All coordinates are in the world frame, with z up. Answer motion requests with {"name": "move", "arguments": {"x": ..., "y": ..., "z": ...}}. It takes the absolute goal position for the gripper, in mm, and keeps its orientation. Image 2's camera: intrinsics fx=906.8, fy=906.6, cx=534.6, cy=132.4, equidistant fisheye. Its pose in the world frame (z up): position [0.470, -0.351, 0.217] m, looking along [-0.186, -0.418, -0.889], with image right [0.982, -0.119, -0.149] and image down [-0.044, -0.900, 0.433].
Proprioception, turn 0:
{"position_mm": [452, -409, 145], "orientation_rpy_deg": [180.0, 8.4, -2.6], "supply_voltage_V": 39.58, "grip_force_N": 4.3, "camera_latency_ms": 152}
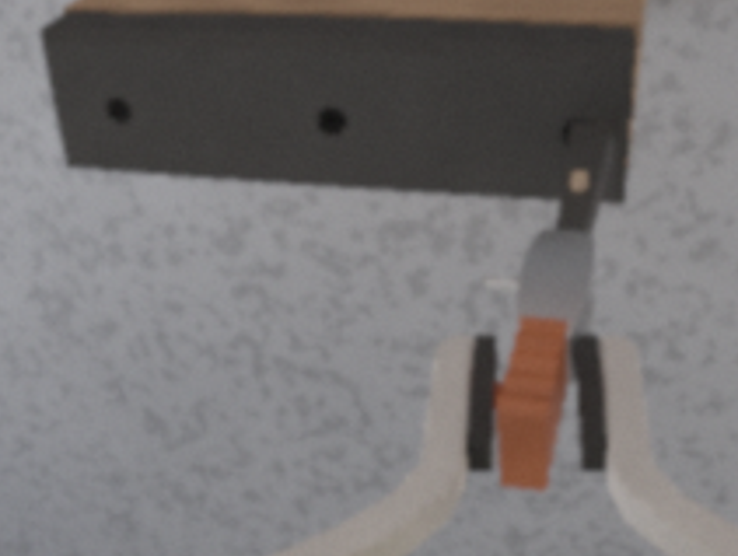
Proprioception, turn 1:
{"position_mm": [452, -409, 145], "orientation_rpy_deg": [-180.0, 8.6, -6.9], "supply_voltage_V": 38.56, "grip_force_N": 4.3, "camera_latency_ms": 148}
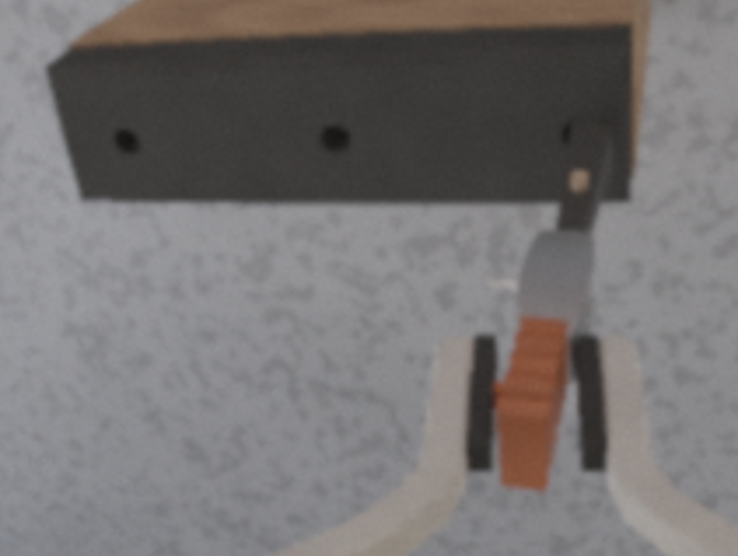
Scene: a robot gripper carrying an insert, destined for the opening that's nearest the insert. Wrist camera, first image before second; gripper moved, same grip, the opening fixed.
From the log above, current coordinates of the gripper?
[452, -409, 145]
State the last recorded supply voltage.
38.56 V
